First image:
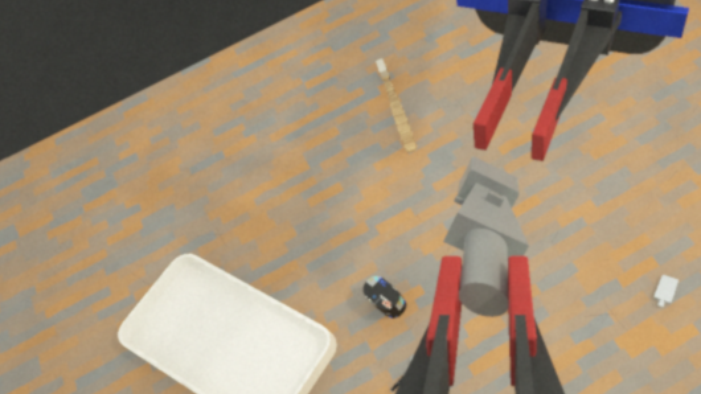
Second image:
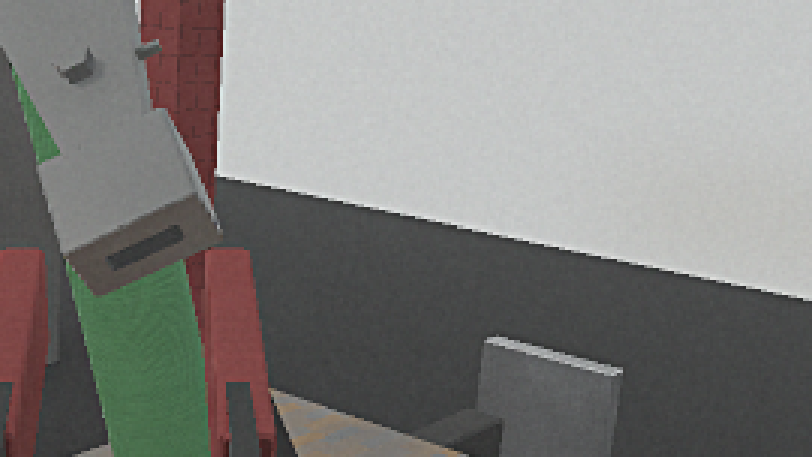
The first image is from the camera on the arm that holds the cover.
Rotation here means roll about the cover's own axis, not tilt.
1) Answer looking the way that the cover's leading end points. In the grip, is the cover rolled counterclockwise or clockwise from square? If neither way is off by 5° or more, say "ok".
Clockwise
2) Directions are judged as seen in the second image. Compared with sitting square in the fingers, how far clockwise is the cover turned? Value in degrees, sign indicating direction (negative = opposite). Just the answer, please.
-26.7
